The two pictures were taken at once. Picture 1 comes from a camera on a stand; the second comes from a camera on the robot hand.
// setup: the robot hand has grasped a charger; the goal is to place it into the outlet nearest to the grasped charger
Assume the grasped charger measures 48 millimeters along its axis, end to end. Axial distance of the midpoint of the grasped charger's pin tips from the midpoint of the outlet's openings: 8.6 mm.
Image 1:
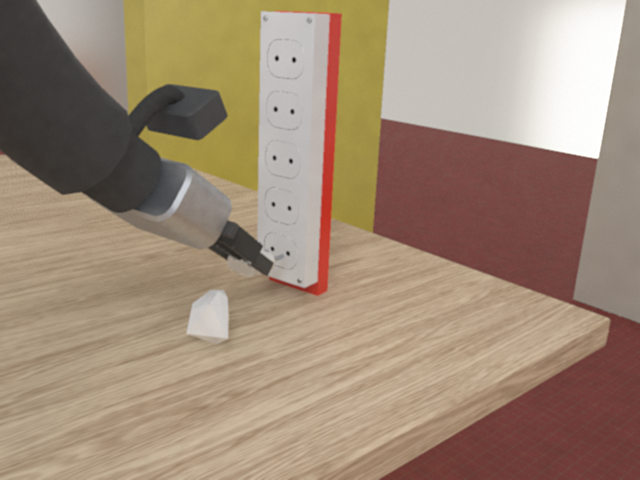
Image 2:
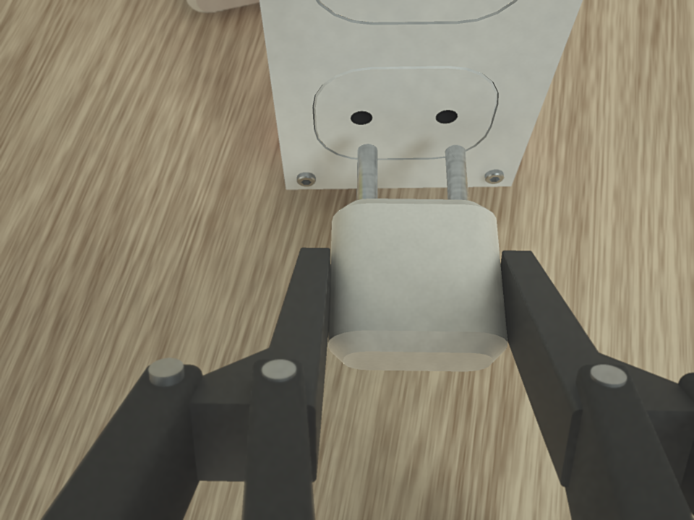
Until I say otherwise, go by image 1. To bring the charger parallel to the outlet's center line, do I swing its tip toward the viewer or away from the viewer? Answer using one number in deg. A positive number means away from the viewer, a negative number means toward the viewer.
+2

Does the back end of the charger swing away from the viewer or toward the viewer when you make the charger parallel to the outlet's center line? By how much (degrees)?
Toward, 2°

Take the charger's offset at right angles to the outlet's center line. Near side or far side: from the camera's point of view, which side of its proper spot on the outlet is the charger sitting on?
Near side

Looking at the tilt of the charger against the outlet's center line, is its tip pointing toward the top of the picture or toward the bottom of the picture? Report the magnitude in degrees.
Down, 1°

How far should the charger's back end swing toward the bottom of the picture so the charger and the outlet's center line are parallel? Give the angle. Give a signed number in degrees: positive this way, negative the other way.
+1
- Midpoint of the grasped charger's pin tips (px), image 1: (275, 253)
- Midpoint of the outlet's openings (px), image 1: (280, 251)
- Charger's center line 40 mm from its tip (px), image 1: (245, 264)
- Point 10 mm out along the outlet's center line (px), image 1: (273, 253)
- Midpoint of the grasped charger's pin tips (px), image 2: (411, 148)
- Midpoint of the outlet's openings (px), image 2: (404, 117)
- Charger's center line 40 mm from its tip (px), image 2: (416, 319)
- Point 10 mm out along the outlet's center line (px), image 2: (406, 154)
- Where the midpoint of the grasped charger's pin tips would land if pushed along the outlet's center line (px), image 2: (409, 117)
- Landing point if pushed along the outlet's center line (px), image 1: (281, 251)
